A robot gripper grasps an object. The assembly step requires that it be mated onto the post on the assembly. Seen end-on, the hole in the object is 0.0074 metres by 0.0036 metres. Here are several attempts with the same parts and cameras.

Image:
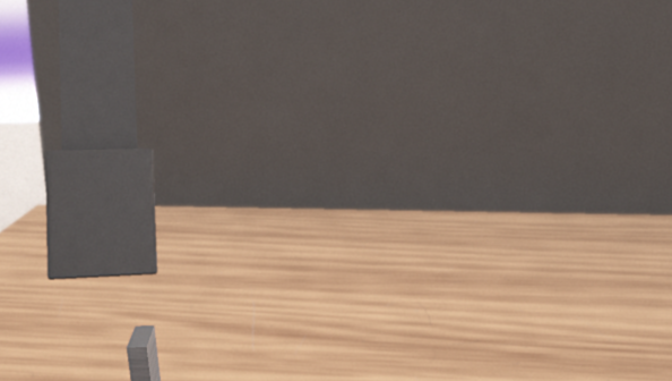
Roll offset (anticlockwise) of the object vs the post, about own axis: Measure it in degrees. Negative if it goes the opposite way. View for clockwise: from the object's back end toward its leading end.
14
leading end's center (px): (104,276)
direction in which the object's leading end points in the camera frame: [0.05, 0.99, -0.12]
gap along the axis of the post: 10.1 mm

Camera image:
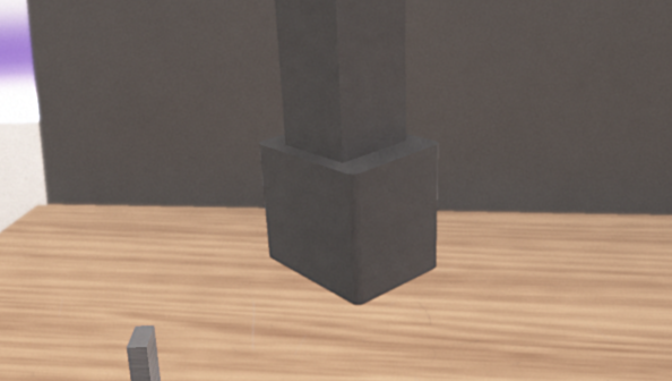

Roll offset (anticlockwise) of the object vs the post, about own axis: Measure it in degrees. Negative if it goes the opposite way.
36
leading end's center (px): (349,262)
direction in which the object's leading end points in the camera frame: [0.11, 0.93, 0.36]
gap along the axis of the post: 11.6 mm

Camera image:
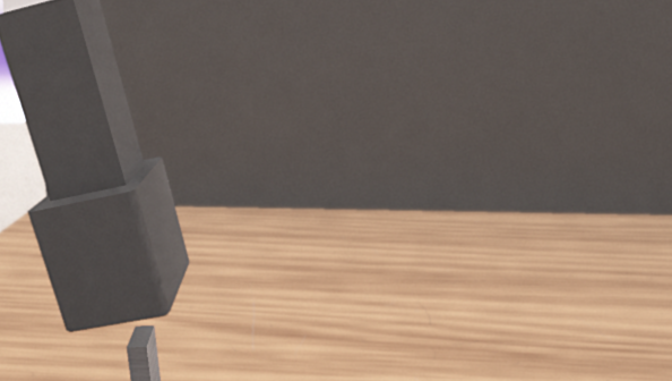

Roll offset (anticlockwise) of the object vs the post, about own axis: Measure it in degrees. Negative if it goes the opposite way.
-2
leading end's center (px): (132,295)
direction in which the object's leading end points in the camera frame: [0.23, 0.94, 0.24]
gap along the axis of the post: 7.8 mm

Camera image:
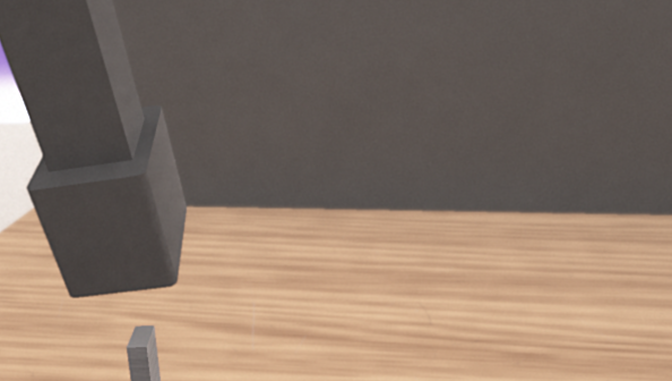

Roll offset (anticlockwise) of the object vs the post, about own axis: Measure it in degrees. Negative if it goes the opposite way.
0
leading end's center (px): (132,249)
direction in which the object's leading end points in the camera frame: [0.18, 0.83, 0.53]
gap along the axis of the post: 14.8 mm

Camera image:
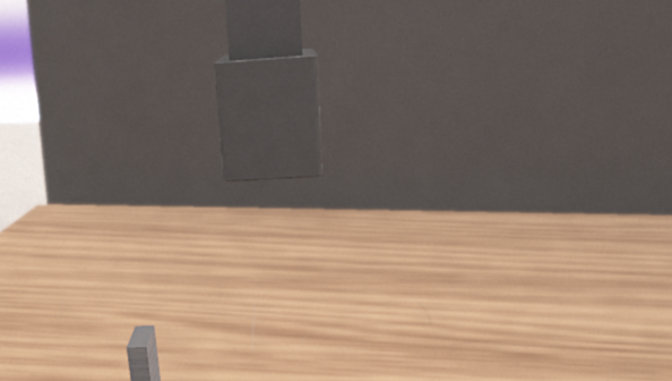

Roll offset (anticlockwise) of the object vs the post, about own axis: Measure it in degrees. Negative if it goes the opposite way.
-1
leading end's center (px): (273,165)
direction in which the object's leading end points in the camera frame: [0.08, 0.96, 0.26]
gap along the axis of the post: 22.1 mm

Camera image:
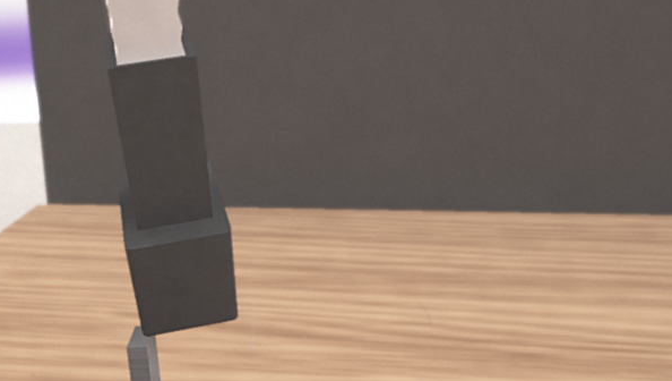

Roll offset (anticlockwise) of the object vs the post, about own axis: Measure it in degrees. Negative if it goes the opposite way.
13
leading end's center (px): (183,287)
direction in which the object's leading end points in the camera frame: [0.08, 0.82, 0.57]
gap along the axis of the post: 4.0 mm

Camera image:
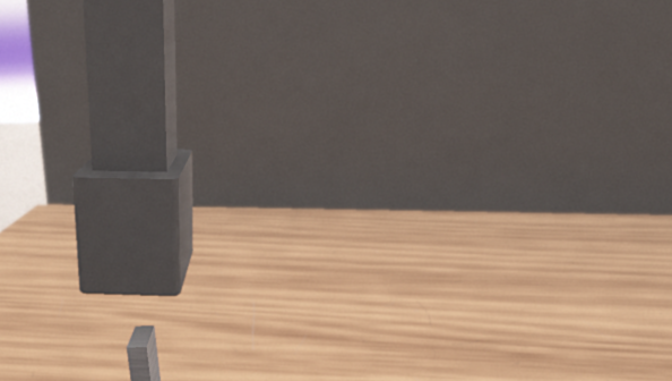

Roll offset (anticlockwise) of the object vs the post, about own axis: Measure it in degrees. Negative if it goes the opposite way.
0
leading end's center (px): (140,270)
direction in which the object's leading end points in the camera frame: [0.00, 0.96, 0.27]
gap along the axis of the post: 8.6 mm

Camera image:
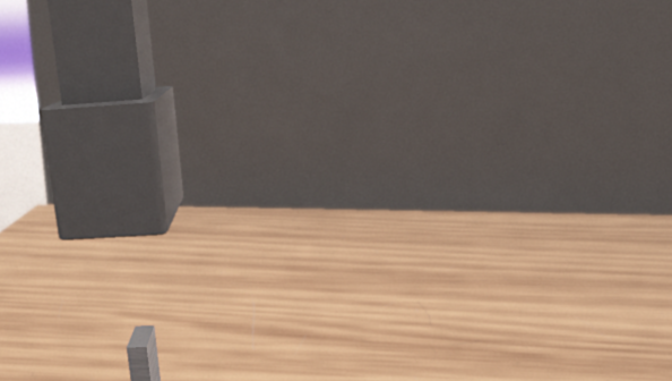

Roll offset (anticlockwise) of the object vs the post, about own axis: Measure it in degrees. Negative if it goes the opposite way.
0
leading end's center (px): (126,217)
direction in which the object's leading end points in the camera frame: [0.08, 0.96, 0.25]
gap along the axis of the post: 19.0 mm
